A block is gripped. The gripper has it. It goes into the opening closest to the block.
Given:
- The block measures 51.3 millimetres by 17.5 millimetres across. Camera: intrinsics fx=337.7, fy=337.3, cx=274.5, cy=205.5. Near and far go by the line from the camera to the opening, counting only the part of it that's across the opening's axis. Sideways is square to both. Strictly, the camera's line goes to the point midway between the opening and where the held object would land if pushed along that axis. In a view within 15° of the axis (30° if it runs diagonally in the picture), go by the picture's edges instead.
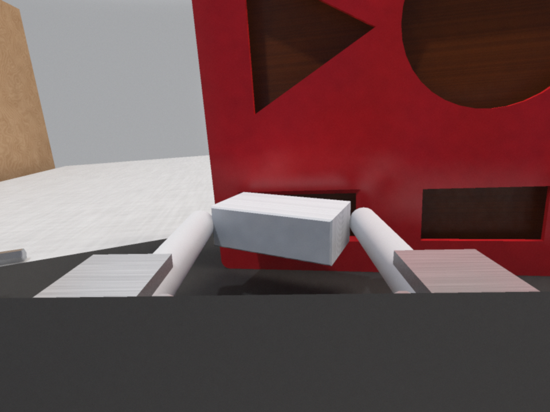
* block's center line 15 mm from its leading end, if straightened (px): (289, 224)
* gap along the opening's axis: 11.2 mm
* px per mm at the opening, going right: 2.1
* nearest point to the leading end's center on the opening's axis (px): (294, 223)
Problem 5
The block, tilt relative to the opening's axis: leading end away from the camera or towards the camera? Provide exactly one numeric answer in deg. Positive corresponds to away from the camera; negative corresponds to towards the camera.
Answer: -7
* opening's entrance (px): (298, 216)
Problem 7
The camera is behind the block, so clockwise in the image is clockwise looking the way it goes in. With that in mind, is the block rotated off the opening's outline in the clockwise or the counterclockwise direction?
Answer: It's rotated off in the clockwise direction.
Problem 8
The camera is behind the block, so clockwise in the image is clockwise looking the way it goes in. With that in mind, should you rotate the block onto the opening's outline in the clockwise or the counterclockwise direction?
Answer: Rotate it in the counterclockwise direction.
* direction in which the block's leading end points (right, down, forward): [0.43, -0.25, 0.86]
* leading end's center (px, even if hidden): (294, 214)
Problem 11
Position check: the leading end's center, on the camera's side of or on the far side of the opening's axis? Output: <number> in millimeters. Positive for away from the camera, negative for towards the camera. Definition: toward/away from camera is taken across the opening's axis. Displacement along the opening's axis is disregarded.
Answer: -3.6
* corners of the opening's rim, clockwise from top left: (241, 196), (356, 193), (356, 237), (245, 237)
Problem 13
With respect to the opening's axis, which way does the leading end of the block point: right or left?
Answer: right
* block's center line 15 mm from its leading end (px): (280, 224)
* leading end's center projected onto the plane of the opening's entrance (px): (297, 208)
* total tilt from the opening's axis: 15°
